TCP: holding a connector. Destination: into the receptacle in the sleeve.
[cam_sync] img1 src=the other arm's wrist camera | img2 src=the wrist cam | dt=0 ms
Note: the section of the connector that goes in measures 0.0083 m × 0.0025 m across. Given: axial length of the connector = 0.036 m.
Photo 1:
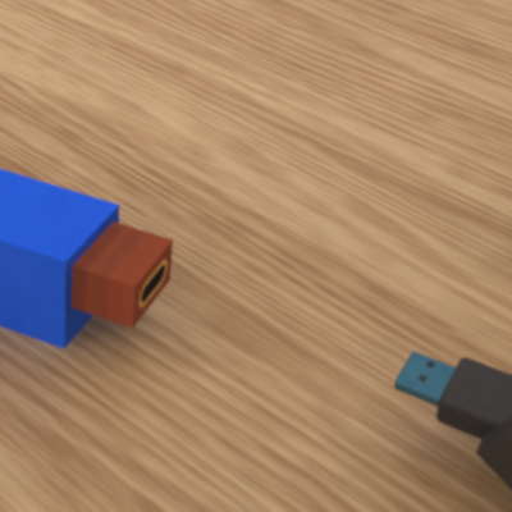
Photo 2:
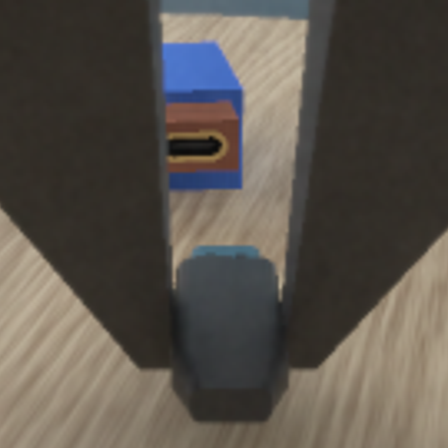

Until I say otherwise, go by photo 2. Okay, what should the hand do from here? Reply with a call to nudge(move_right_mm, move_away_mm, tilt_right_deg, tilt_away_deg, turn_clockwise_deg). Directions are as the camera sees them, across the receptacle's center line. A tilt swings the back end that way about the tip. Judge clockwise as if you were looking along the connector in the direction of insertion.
nudge(0.2, -0.9, 6, 2, 0)
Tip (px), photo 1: [403, 369]
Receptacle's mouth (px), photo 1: [153, 283]
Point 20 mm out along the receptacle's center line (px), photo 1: [270, 321]
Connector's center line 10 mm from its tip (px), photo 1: [469, 395]
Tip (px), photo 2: [225, 254]
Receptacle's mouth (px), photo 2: [192, 146]
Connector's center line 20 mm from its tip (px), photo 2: [228, 327]
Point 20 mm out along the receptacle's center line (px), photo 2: [206, 189]
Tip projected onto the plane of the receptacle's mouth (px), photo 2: [193, 152]
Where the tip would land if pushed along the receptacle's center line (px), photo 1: [153, 287]
